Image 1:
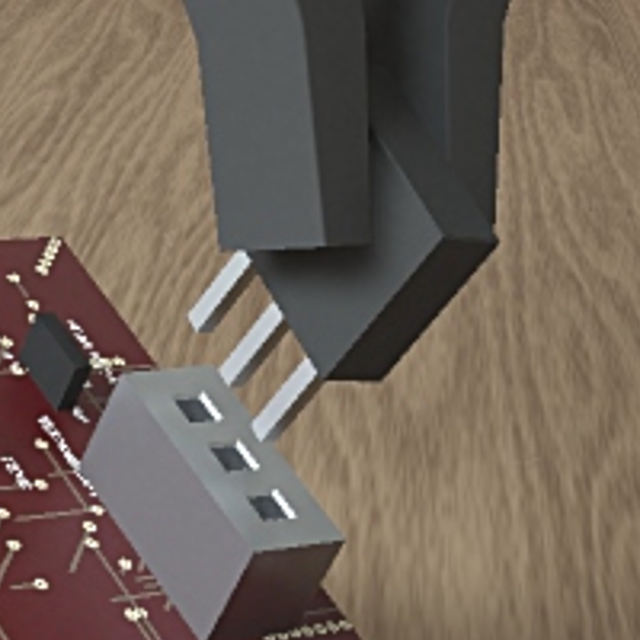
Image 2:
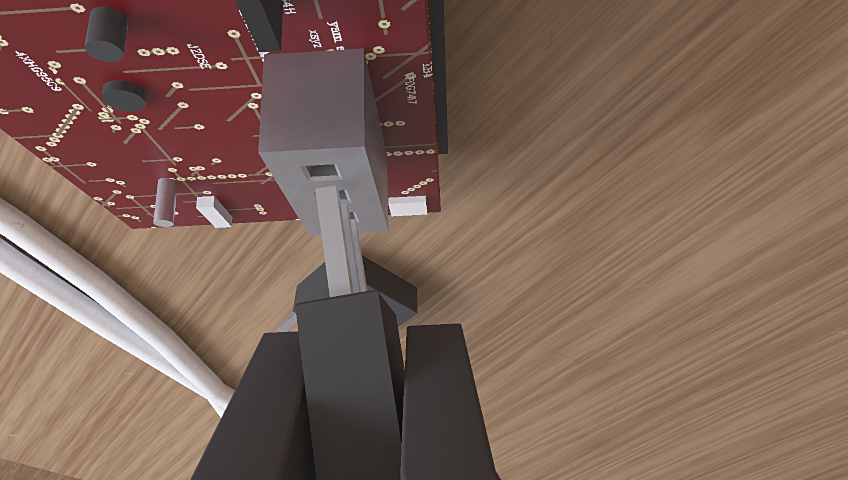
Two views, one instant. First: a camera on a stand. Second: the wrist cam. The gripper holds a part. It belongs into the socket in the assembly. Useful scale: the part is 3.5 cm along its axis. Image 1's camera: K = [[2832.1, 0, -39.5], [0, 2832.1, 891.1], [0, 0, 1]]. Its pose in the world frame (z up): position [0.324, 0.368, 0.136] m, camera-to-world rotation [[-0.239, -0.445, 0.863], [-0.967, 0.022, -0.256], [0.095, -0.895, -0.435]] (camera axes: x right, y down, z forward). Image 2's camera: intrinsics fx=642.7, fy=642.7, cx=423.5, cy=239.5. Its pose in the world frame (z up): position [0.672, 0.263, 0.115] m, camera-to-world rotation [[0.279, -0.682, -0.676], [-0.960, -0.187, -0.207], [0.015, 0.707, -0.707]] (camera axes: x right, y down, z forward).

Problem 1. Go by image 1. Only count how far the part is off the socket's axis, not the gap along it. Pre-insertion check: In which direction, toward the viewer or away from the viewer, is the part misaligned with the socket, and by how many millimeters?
Away from the viewer, 6 mm
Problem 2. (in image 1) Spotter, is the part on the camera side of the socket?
No
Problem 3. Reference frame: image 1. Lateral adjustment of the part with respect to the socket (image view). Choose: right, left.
Right
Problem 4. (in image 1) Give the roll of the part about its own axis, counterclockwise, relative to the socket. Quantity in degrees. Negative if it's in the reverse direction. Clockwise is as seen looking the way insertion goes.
0
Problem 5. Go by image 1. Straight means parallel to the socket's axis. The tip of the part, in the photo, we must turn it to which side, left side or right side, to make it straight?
right
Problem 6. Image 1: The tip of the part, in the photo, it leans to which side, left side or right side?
left
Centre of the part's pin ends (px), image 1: (231, 378)
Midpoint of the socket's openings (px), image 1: (232, 455)
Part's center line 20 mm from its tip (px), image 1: (332, 252)
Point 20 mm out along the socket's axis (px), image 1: (304, 314)
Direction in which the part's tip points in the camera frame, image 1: [-0.47, 0.55, 0.69]
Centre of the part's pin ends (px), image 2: (338, 207)
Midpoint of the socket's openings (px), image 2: (332, 197)
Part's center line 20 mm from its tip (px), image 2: (360, 361)
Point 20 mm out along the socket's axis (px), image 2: (331, 335)
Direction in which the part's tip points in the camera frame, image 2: [-0.17, -0.96, 0.22]
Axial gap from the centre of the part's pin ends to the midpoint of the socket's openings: 5 mm
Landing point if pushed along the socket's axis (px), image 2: (338, 175)
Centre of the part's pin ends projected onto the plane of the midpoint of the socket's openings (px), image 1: (214, 410)
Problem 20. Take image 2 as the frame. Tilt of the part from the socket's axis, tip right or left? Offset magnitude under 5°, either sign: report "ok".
Left
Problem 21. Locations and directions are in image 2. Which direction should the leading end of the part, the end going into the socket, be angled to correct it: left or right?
right
